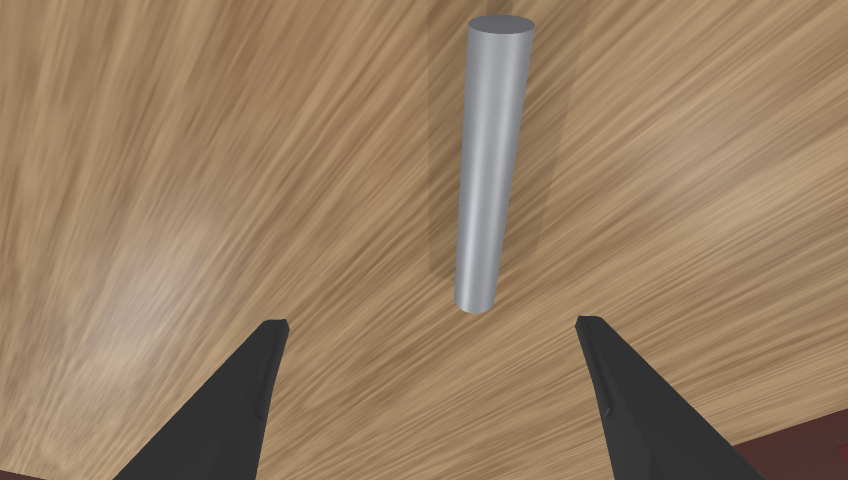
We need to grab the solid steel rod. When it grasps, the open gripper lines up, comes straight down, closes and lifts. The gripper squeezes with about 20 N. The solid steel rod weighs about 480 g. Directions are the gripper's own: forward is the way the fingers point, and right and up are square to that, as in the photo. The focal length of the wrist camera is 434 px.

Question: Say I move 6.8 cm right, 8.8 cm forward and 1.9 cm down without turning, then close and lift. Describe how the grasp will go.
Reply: A finger hits the solid steel rod on the way in.
